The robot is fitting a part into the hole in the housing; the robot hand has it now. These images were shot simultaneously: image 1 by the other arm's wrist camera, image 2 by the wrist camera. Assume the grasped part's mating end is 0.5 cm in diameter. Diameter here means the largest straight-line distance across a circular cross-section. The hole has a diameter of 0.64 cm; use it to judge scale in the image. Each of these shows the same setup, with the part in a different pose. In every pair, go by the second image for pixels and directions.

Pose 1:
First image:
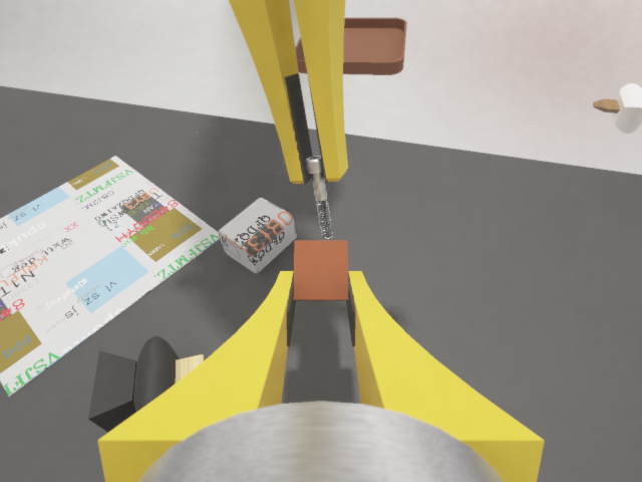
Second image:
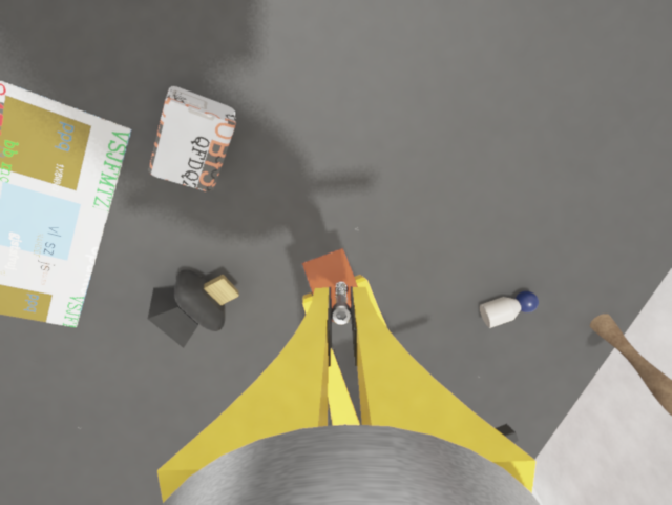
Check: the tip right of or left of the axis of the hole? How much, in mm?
Left, 0.3 mm
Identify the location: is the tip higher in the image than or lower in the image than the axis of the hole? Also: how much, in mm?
Higher, 0.5 mm
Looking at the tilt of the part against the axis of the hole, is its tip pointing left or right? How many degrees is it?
Left, 2°
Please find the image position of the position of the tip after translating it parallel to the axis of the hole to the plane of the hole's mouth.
(341,288)

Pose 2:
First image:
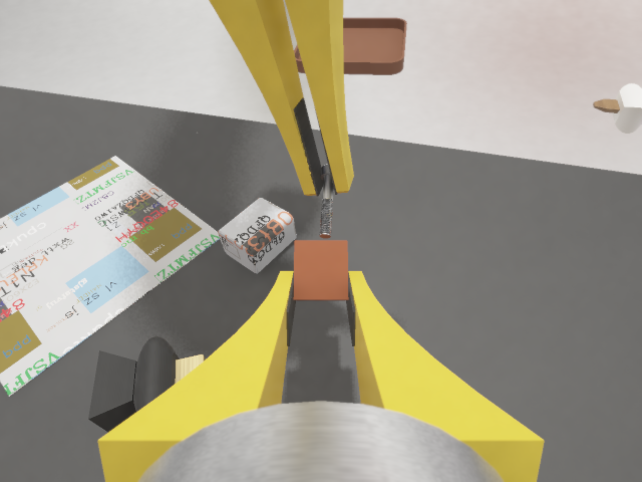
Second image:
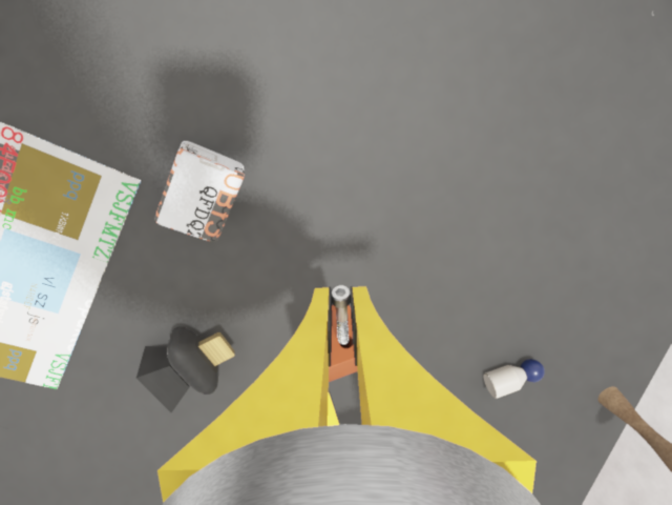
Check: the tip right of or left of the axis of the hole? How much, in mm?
Left, 1.2 mm
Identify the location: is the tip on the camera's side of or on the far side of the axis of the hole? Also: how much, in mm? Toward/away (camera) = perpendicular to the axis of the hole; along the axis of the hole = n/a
Far side, 0.1 mm
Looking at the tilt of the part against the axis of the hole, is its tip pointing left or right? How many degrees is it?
0°
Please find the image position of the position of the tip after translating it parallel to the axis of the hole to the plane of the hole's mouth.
(343,341)
